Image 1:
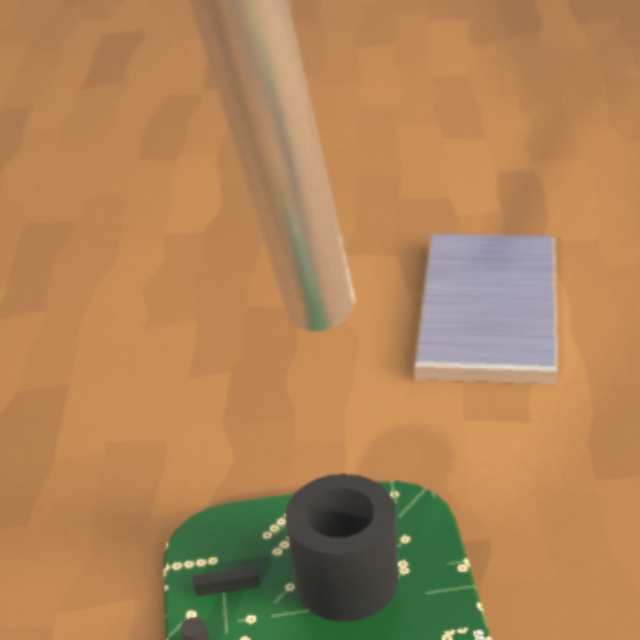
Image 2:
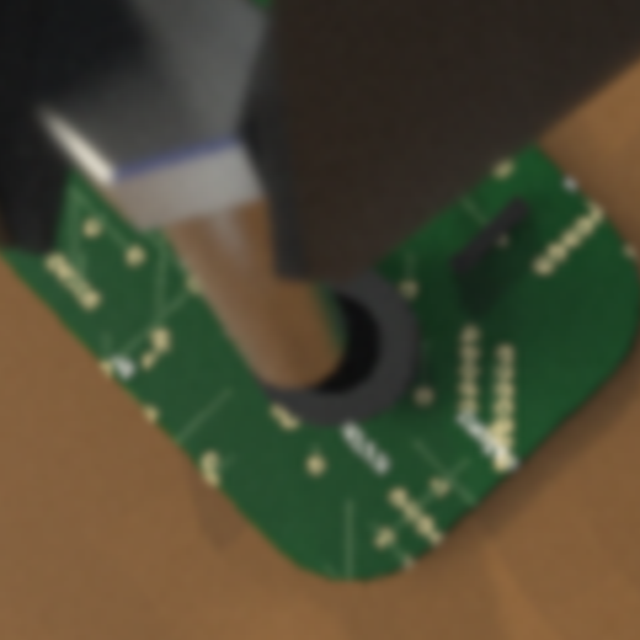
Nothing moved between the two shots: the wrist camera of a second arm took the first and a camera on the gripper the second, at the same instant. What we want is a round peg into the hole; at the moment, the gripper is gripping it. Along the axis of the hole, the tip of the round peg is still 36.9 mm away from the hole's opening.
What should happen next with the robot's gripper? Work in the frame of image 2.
Tilt the round peg's back end 13° toward the bottom of the picture, pivoting on its tip. Then slide it straight in.
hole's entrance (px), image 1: (340,512)
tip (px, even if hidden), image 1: (320,307)
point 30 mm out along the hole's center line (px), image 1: (325,352)
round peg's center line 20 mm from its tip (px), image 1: (286,177)
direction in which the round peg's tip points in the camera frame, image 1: [0.15, 0.50, 0.85]
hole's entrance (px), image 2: (330,343)
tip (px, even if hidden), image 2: (294,337)
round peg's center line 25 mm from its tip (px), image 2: (250,254)
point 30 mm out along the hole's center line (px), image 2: (301,338)
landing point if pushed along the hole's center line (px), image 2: (331,343)
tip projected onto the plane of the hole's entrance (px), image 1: (340,512)

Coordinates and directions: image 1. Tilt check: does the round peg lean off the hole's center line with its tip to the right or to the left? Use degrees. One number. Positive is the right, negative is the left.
7

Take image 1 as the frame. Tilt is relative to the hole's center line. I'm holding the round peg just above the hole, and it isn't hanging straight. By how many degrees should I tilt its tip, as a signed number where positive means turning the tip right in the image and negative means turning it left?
-7°
